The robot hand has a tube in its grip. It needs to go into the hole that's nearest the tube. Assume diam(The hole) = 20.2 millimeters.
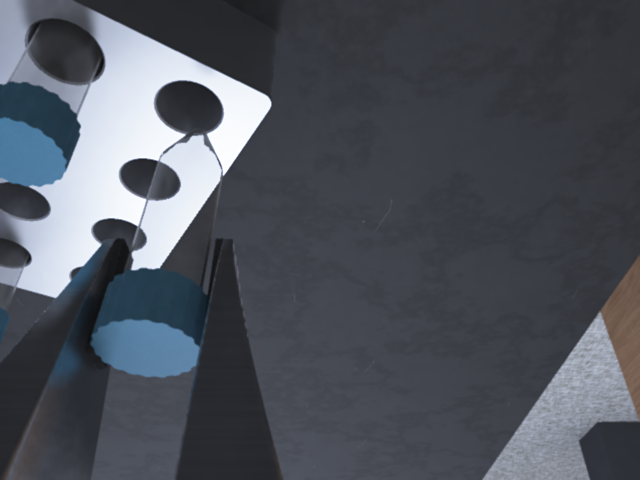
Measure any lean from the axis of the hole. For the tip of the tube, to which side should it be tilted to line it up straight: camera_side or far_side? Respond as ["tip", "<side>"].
["tip", "camera_side"]

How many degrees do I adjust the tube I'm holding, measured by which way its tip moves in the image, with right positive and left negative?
-1.5°

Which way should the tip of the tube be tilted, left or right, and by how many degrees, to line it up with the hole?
Left, 1.5 degrees

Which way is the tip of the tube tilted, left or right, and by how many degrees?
Right, 1.5 degrees

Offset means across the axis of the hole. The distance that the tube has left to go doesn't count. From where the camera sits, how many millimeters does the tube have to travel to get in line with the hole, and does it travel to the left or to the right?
4.4 mm, to the left

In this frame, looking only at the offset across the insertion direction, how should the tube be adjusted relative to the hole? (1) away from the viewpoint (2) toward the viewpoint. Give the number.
1
